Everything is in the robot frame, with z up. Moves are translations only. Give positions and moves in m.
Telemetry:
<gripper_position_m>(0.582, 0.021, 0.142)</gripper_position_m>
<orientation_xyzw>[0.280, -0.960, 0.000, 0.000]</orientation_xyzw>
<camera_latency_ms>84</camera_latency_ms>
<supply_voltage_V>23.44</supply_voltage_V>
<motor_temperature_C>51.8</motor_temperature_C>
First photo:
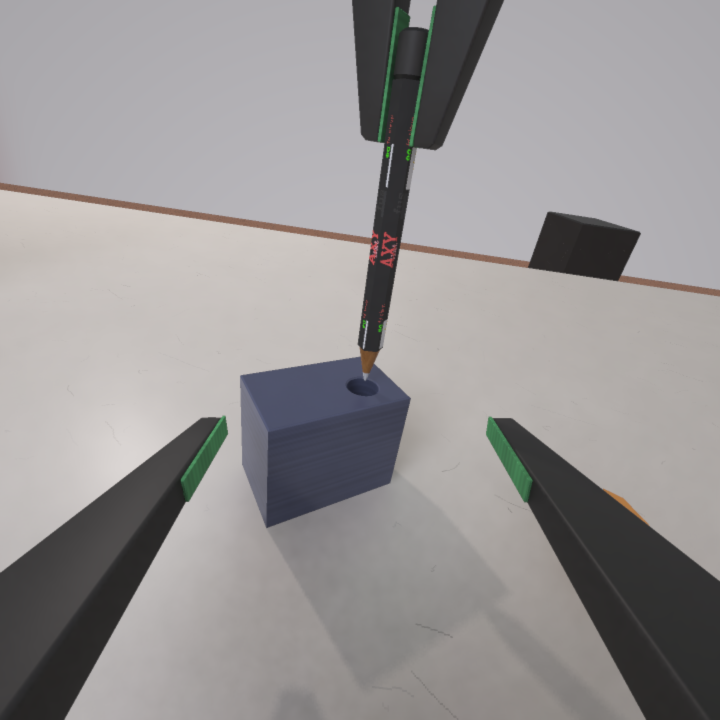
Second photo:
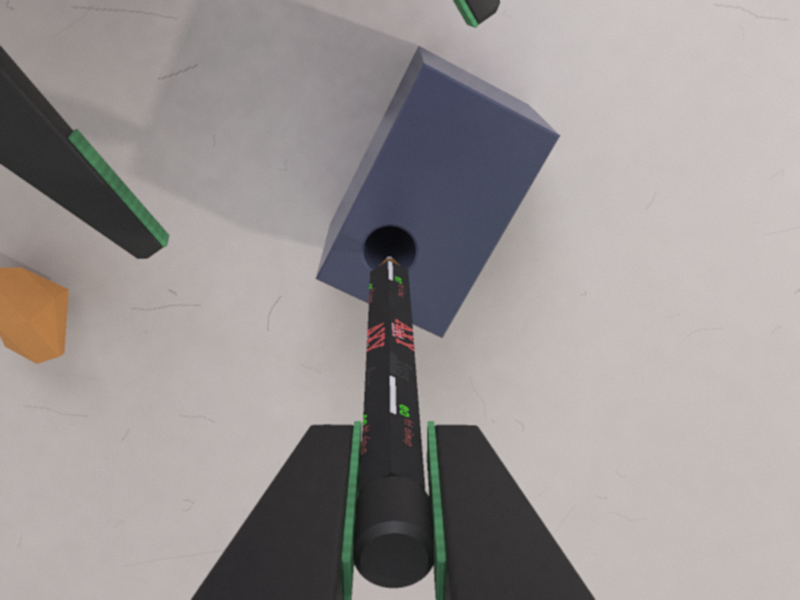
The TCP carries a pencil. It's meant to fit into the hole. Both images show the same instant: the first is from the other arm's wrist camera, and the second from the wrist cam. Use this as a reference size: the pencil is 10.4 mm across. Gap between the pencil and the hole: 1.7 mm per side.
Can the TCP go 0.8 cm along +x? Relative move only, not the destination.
(0.008, 0.000, 0.000)
